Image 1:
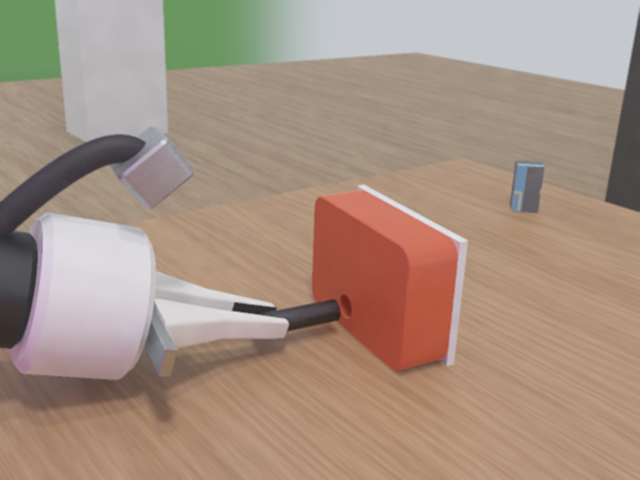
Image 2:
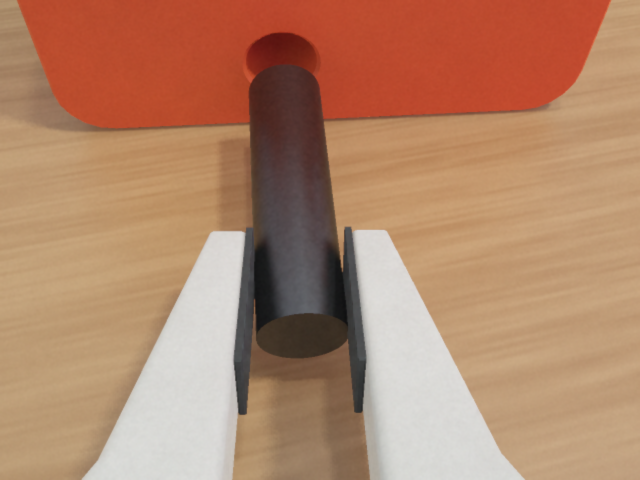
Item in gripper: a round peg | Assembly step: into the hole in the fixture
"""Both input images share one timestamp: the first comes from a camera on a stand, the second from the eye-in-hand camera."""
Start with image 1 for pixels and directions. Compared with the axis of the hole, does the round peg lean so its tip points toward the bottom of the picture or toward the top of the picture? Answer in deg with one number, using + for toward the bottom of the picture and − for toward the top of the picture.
0

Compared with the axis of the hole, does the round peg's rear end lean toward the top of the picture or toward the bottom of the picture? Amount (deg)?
0°

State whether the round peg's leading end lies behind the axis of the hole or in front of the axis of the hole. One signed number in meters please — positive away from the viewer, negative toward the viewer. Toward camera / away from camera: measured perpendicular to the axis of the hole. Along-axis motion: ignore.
0.000

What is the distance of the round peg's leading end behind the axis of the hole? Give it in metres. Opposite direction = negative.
0.000

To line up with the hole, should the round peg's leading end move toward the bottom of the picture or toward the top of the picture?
up
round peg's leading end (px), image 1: (335, 309)
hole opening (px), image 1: (345, 306)
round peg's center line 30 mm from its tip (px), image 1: (290, 319)
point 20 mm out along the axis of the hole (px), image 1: (316, 312)
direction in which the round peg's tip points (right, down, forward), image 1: [0.88, -0.14, 0.45]
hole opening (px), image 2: (281, 64)
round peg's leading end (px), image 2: (284, 92)
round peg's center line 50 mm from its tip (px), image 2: (302, 327)
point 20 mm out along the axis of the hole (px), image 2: (287, 138)
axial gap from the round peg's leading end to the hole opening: 0.007 m
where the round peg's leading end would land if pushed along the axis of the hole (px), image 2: (282, 68)
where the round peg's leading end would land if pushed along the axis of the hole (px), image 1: (345, 307)
